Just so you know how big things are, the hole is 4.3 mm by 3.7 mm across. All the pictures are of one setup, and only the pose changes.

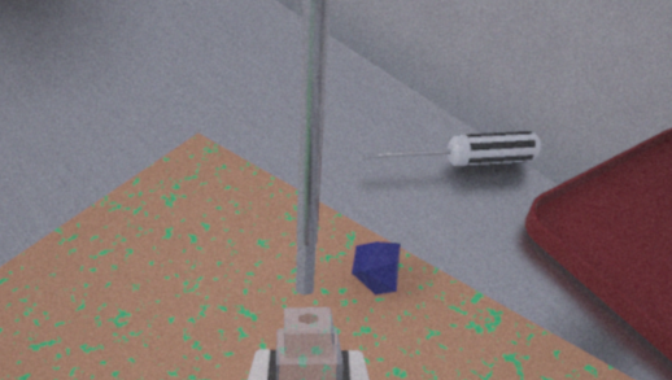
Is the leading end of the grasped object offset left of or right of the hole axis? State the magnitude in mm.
Left, 1 mm
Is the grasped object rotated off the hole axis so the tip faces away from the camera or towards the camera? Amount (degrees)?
Away, 6 degrees
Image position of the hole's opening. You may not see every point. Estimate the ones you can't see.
(308, 318)

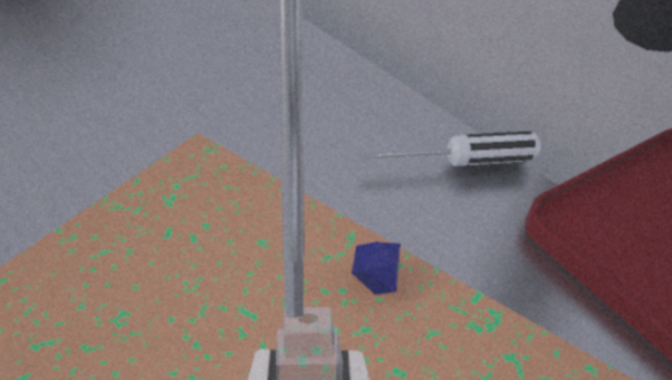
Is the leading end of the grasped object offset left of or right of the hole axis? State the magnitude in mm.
Left, 2 mm
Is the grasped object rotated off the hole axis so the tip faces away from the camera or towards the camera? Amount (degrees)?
Towards, 9 degrees
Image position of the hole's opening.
(308, 318)

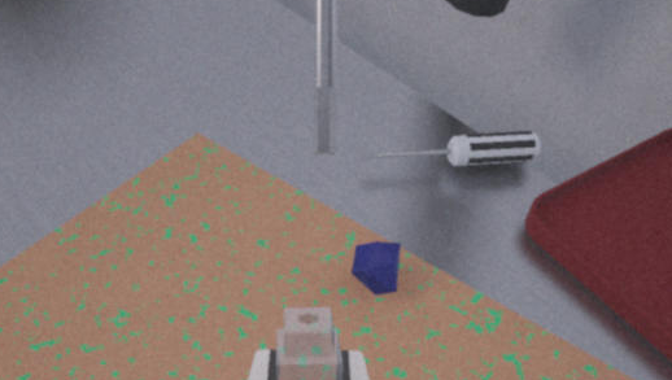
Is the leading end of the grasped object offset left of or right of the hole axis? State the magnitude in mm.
Right, 3 mm
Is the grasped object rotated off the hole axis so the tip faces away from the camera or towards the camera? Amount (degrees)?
Towards, 13 degrees
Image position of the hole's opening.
(308, 318)

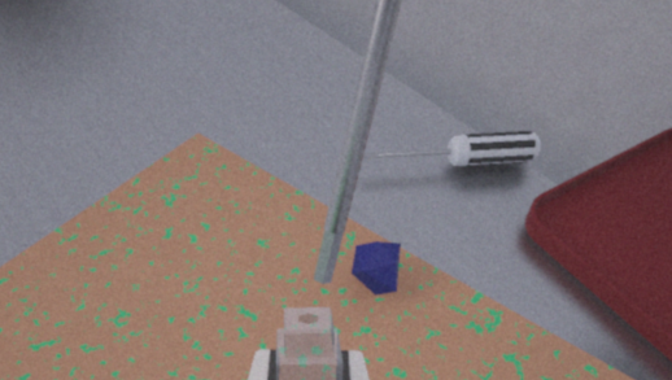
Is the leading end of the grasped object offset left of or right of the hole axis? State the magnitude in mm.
Right, 2 mm
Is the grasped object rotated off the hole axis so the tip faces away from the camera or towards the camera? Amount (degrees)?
Away, 2 degrees
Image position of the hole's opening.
(308, 318)

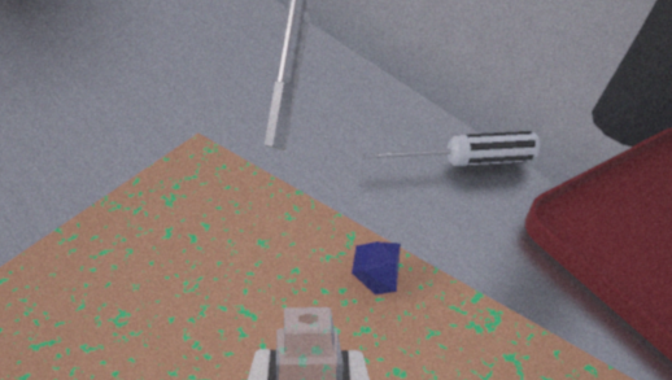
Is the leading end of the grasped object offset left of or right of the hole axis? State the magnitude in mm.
Left, 5 mm
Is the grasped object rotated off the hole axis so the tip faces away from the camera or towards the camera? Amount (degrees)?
Towards, 14 degrees
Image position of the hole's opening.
(308, 318)

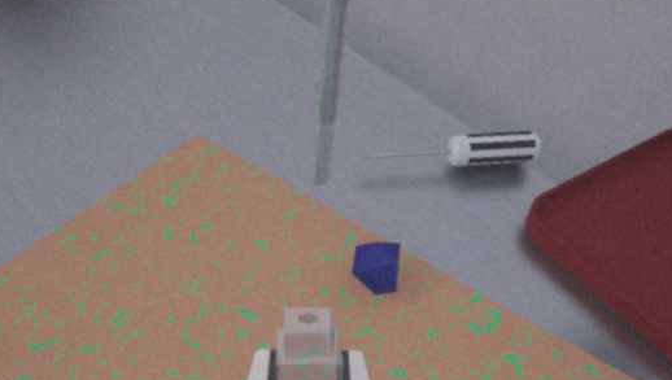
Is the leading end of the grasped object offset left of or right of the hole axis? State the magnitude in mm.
Right, 1 mm
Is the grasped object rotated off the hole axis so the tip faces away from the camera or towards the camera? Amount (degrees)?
Away, 6 degrees
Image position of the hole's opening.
(308, 318)
